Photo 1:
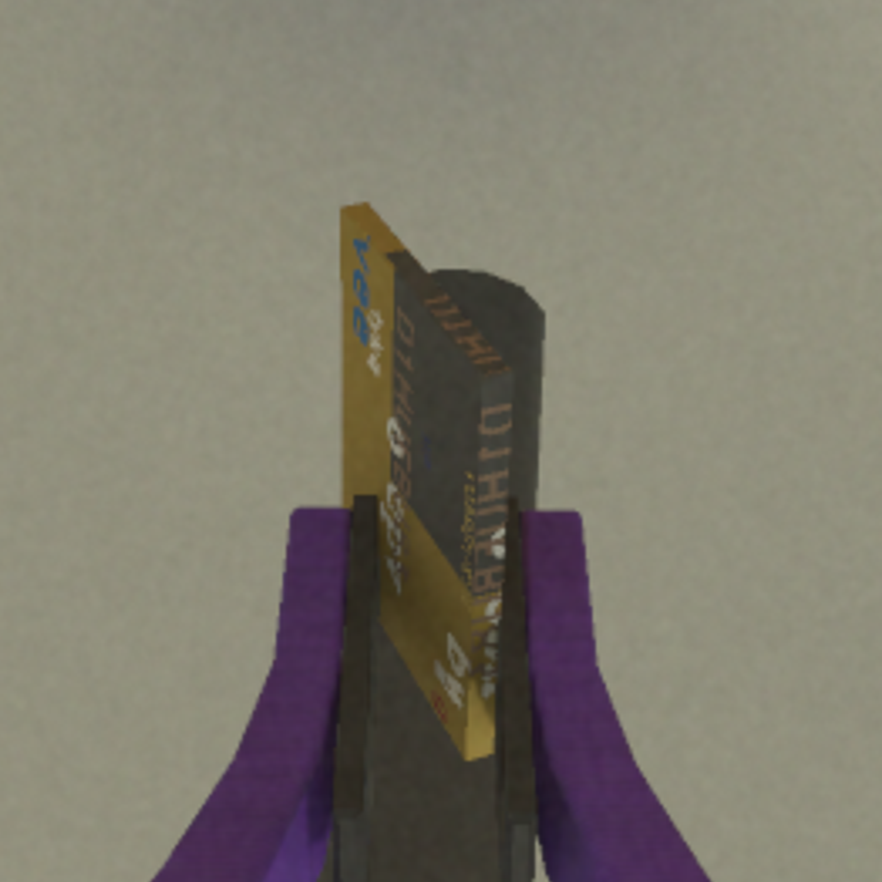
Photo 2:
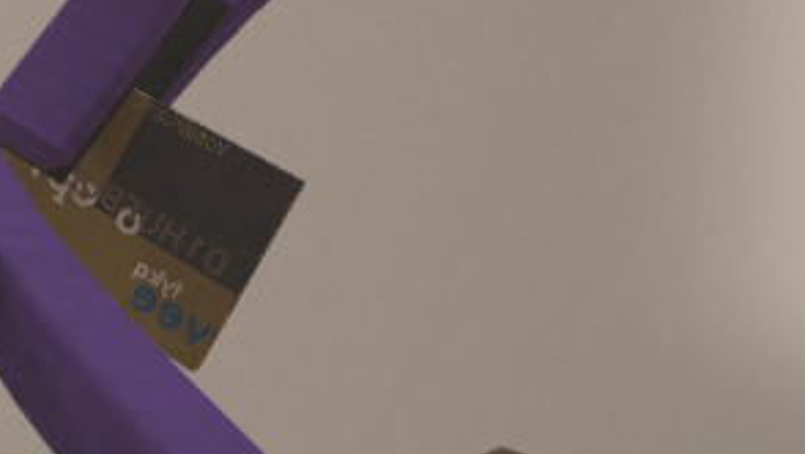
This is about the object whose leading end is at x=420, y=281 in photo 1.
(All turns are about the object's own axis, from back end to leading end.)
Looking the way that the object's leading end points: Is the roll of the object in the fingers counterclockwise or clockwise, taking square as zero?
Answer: Clockwise
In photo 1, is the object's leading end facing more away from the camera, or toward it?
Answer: Toward
